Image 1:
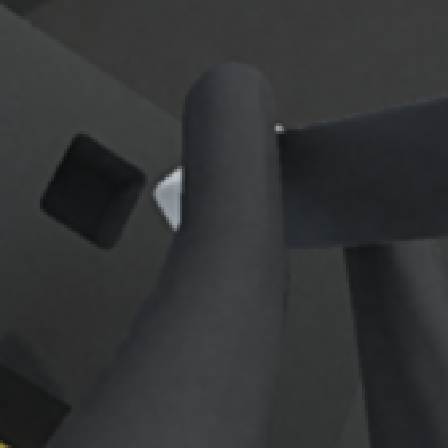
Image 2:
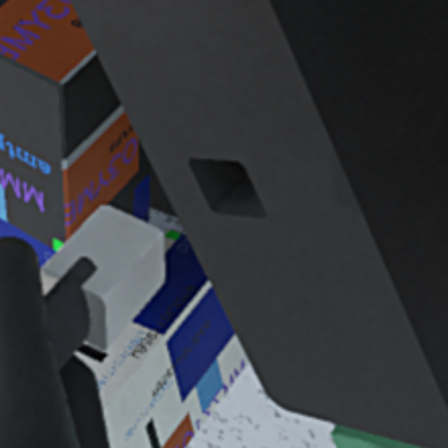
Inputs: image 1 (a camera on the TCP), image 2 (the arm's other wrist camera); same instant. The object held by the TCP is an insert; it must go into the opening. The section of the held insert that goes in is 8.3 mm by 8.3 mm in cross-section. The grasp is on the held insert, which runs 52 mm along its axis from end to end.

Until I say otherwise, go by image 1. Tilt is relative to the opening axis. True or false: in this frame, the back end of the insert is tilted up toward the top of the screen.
False
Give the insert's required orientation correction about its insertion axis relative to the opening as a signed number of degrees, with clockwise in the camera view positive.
-25°
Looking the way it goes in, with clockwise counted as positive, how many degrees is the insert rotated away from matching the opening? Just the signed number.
+25
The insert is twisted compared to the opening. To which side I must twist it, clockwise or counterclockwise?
Counterclockwise
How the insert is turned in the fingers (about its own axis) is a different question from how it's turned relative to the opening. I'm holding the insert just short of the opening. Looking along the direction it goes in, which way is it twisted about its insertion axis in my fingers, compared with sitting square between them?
Clockwise
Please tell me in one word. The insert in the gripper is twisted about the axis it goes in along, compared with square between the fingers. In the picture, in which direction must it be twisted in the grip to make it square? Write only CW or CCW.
CCW
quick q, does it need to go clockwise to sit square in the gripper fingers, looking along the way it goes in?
no
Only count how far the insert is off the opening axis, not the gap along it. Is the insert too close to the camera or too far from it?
Too far
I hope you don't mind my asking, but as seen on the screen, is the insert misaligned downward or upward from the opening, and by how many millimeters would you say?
Downward, 5 mm
